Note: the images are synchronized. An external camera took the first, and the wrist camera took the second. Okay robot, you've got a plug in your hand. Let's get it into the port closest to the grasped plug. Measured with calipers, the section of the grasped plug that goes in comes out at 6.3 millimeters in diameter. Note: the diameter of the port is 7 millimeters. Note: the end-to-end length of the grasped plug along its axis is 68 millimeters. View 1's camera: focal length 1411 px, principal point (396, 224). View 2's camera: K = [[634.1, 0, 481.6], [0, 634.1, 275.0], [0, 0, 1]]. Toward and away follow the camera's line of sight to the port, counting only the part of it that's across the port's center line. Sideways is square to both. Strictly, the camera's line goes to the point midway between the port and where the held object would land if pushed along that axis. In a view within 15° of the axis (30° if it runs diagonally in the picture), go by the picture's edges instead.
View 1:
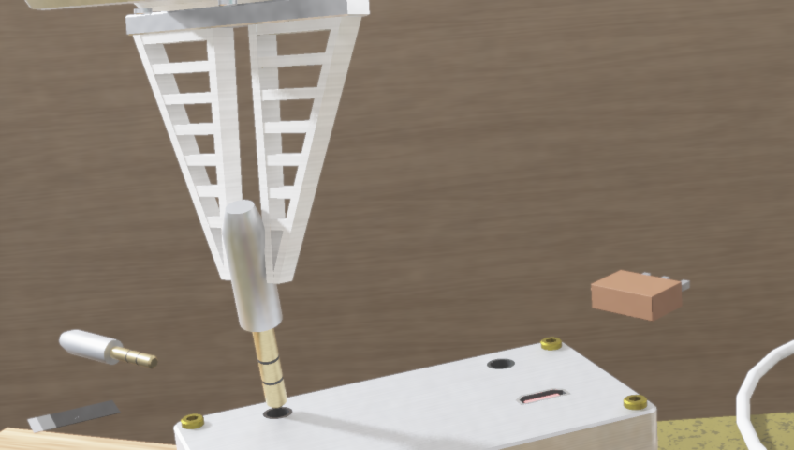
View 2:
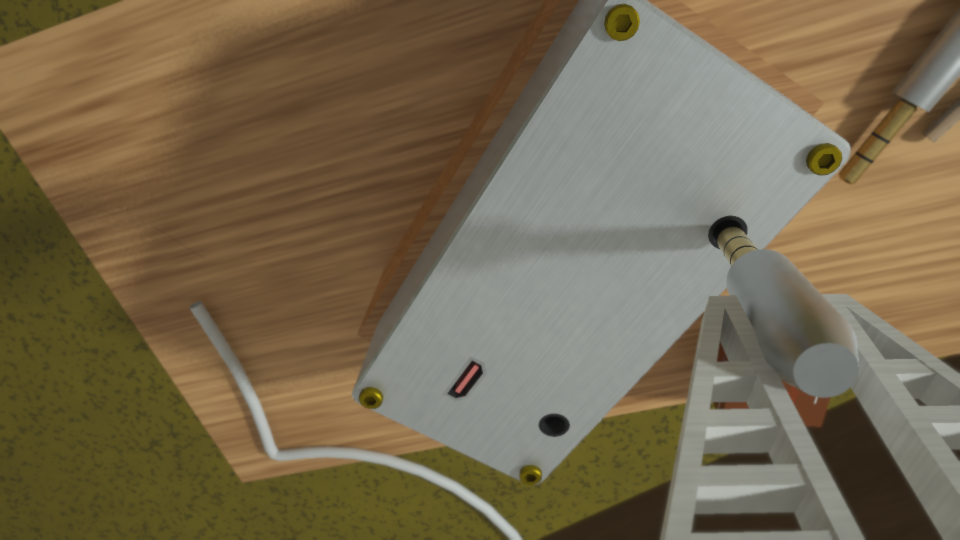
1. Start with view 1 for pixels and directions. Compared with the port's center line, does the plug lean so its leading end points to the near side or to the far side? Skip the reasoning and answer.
far side
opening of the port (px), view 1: (277, 412)
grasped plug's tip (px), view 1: (277, 403)
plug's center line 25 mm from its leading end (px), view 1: (263, 334)
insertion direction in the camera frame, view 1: [0.08, 0.96, 0.28]
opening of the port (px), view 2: (727, 232)
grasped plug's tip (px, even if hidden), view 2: (731, 239)
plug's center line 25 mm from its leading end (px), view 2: (755, 272)
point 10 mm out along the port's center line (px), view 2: (739, 252)
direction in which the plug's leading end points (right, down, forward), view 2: [0.18, -0.32, 0.93]
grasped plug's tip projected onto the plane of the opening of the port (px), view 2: (727, 233)
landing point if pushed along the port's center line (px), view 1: (278, 412)

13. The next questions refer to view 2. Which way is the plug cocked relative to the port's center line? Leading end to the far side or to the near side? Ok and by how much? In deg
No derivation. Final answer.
13° to the far side

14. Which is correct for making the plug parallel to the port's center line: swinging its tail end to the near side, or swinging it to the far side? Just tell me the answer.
far side
